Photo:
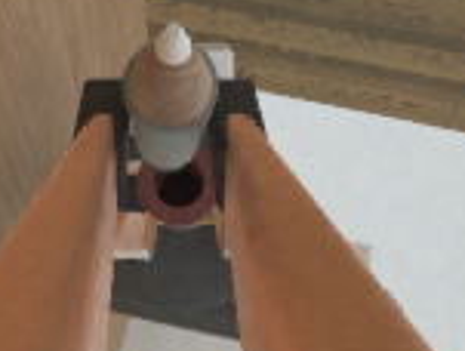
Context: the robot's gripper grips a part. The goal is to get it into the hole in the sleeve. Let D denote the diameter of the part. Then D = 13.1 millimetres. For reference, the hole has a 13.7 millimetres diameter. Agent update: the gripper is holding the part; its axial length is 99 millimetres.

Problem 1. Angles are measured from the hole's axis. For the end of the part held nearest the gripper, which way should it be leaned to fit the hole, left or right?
left

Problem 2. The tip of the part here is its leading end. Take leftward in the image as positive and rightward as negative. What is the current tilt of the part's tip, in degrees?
3°

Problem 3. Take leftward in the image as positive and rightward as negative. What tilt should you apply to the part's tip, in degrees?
-3°

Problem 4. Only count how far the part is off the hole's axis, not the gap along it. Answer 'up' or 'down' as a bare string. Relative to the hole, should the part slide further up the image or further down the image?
down

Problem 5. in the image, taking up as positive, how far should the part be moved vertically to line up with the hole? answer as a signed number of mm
-5.5 mm

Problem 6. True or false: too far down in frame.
False

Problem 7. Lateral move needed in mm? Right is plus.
1.7 mm
